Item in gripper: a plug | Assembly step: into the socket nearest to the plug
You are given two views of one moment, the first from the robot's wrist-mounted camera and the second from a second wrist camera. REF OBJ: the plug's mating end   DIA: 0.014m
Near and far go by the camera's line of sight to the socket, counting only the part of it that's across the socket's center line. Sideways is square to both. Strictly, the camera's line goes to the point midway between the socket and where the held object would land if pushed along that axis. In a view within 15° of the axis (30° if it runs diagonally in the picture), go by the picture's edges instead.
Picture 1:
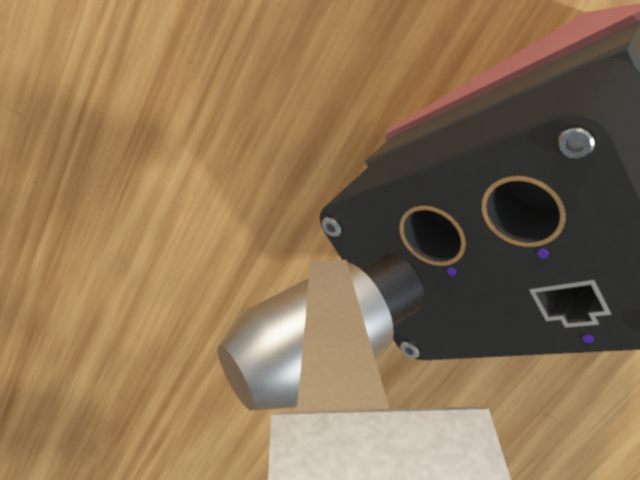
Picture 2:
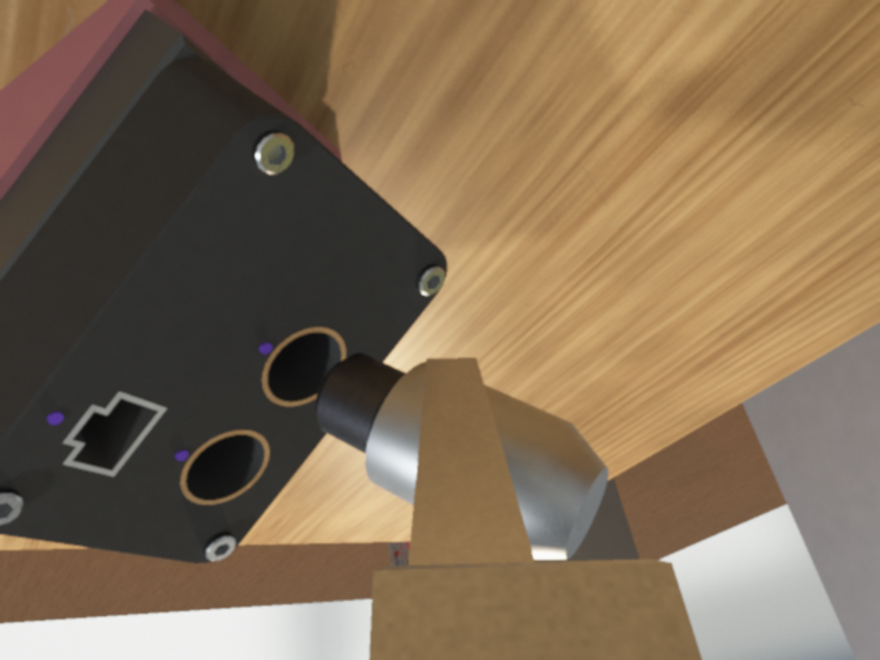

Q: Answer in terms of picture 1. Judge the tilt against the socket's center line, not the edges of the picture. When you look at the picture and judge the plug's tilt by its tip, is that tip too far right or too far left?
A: The tip is too far right.

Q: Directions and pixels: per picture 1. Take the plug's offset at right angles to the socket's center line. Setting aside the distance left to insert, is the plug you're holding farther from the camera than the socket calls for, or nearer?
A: Farther

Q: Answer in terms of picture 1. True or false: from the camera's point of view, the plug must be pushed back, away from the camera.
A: False
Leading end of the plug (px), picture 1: (407, 278)
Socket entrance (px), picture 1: (431, 236)
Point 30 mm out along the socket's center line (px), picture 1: (367, 318)
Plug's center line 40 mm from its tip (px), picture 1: (253, 367)
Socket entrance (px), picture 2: (305, 367)
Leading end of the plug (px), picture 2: (336, 388)
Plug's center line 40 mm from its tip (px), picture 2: (560, 499)
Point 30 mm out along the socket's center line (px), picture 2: (401, 475)
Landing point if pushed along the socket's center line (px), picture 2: (301, 350)
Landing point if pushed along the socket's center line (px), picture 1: (429, 249)

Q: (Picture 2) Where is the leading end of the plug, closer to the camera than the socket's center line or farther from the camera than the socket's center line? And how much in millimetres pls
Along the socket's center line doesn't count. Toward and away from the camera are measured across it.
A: Closer, 3.8 mm

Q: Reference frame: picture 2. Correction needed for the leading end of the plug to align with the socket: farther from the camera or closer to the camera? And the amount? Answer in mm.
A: Farther, 3.8 mm
